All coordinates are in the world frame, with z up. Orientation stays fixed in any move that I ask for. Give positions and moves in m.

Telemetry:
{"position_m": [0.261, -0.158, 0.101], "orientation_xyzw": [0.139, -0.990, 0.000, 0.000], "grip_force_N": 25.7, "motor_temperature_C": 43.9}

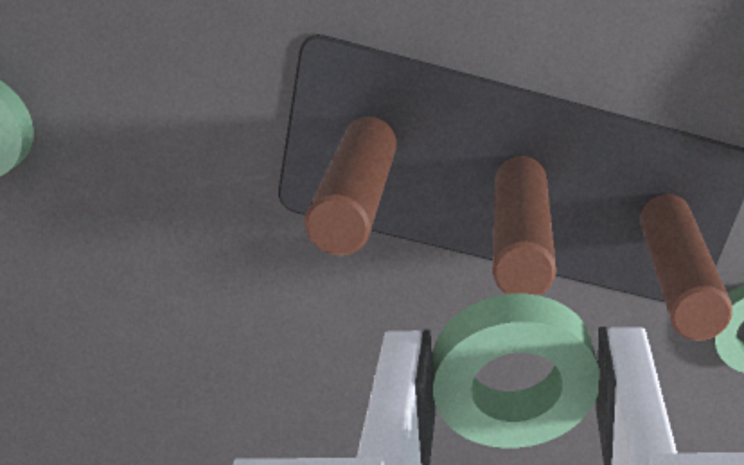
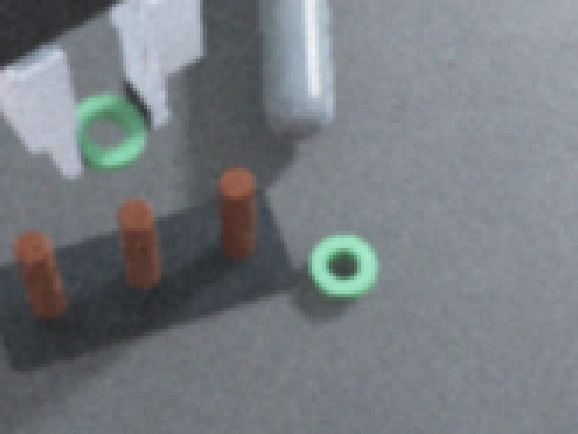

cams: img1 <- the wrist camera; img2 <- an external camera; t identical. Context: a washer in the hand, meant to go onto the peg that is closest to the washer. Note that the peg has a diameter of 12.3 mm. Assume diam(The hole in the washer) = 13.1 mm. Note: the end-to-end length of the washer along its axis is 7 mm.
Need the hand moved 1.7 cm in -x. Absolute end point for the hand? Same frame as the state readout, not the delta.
[0.244, -0.158, 0.101]
